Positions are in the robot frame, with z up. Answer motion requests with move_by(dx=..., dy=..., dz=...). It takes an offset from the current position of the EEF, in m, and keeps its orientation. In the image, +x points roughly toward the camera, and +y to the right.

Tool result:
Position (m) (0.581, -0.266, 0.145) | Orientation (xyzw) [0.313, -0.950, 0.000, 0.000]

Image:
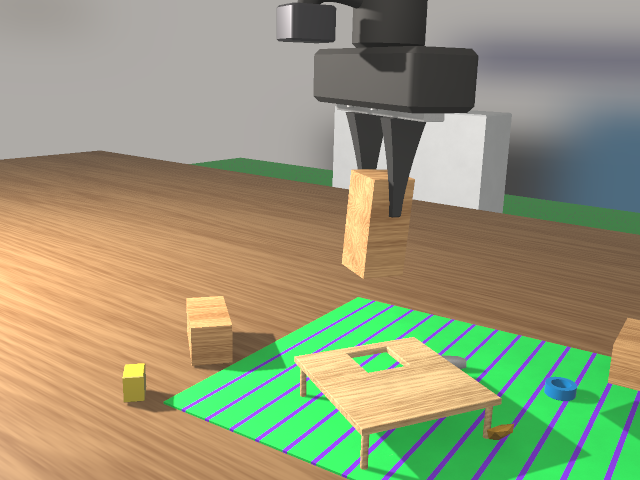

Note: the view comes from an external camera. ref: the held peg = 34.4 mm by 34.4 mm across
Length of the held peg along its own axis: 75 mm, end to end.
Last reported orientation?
[0.313, -0.950, 0.000, 0.000]
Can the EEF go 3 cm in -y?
move_by(dx=0.000, dy=-0.030, dz=0.000)
